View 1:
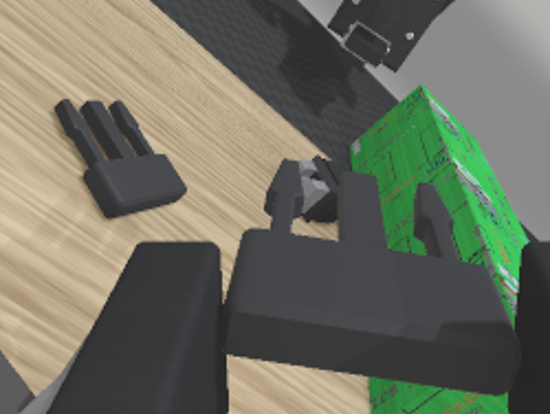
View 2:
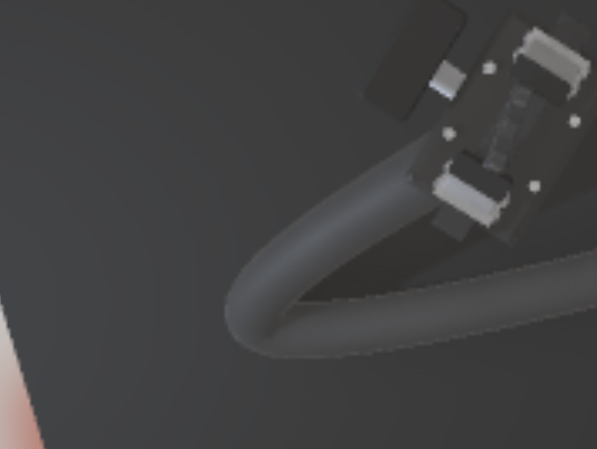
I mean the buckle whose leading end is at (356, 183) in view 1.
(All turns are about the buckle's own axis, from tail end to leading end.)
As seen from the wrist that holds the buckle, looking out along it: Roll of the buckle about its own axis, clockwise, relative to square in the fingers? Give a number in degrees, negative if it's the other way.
11
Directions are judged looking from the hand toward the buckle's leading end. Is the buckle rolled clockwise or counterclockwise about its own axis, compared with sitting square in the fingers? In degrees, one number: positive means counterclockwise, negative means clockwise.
-11
